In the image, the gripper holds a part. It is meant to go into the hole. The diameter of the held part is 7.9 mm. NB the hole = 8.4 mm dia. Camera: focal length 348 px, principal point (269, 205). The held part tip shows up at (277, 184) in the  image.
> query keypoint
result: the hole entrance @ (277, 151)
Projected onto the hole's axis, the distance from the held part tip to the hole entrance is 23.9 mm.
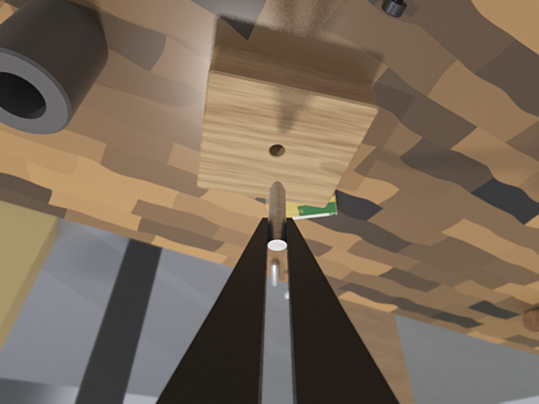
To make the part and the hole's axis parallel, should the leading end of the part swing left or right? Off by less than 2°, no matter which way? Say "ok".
ok
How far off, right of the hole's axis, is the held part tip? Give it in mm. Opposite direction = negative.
0
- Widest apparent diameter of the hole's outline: 16 px
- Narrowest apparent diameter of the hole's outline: 12 px
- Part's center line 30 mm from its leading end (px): (277, 235)
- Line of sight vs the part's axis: 46°
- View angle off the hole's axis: 41°
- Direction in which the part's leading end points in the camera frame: [0.01, -0.76, 0.65]
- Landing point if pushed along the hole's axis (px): (277, 151)
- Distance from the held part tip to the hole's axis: 0 mm
